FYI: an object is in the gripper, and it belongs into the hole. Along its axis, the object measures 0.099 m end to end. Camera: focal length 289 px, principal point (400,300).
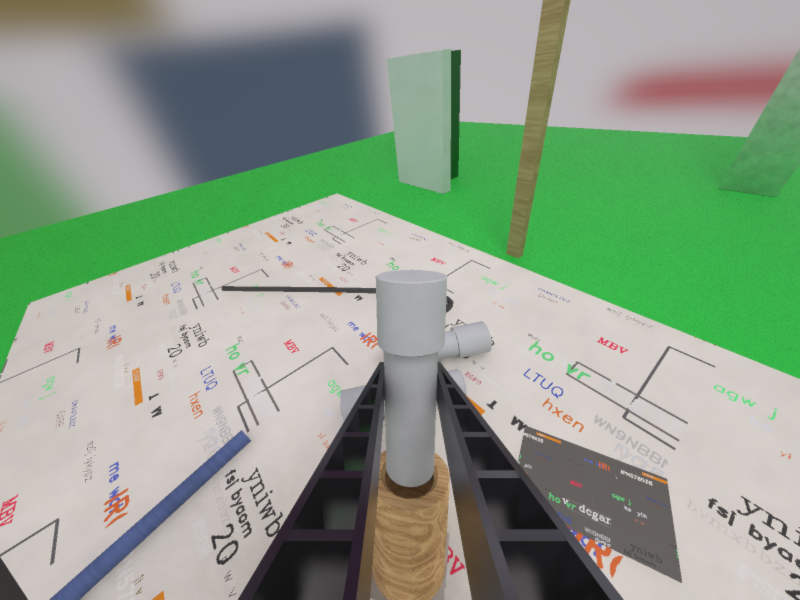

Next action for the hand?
It's lined up and straight, so guide it straight in.
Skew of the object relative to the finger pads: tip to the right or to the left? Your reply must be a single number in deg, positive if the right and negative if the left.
+0.2
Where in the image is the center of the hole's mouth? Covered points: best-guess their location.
(409,472)
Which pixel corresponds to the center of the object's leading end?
(410,468)
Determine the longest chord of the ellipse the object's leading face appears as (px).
42 px
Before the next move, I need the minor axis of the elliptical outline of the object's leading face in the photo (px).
35 px
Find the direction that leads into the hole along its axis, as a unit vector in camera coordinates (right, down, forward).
[0.00, 0.97, 0.26]
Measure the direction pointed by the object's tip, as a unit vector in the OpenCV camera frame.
[0.00, 0.97, 0.26]
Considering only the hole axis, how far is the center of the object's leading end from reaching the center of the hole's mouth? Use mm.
2.9 mm
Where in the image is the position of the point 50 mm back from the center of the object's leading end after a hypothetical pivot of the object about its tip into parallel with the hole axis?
(411,379)
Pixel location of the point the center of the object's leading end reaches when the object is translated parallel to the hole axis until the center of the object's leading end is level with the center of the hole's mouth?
(410,472)
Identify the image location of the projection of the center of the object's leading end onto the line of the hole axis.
(409,468)
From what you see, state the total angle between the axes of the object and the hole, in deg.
0.2°
